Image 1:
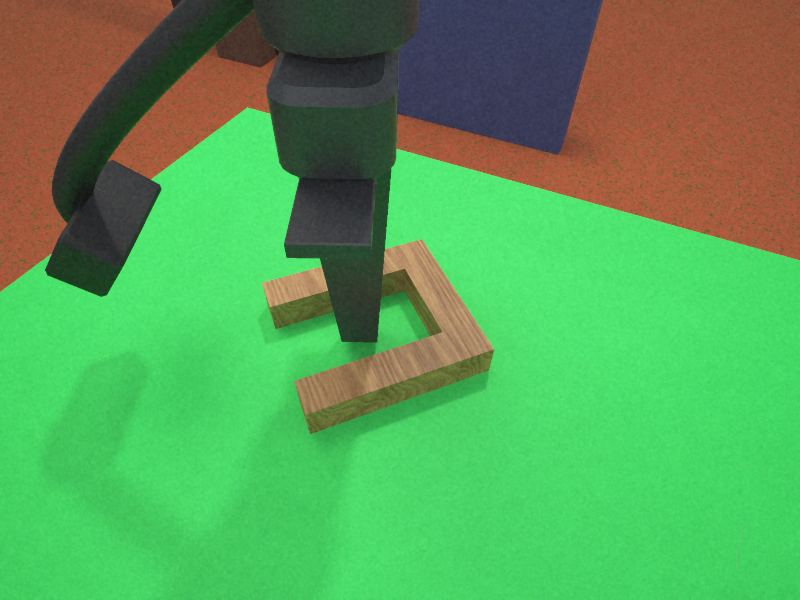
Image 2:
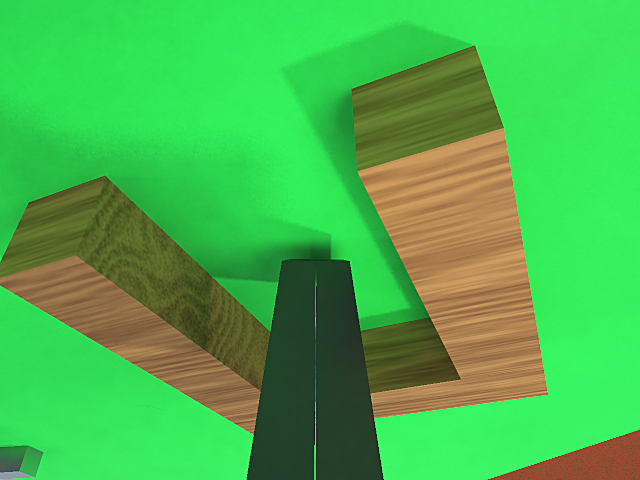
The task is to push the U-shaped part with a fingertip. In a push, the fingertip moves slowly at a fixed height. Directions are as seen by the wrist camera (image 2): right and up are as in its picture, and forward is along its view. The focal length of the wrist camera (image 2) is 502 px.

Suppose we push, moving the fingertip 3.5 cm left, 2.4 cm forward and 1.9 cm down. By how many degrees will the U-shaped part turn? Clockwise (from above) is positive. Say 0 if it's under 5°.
-11

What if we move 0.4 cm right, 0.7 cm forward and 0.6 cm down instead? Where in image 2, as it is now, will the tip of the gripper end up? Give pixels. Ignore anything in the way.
[335, 302]
